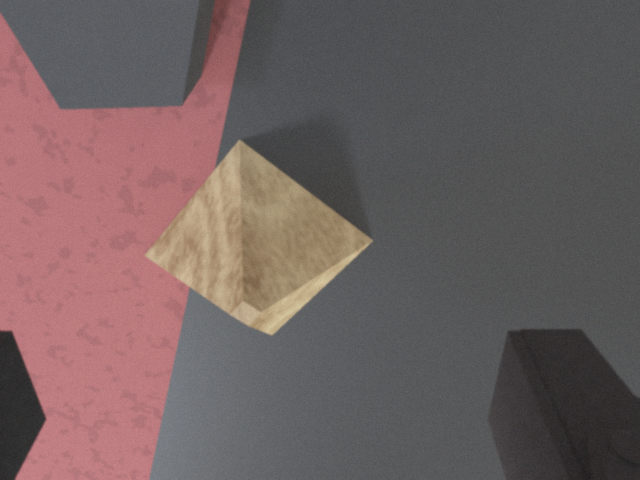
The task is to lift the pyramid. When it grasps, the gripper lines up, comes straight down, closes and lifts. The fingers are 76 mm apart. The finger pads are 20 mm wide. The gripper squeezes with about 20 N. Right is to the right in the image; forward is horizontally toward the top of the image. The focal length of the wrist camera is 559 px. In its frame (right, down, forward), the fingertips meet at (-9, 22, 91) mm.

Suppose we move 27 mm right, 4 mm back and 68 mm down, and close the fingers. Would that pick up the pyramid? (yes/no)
no
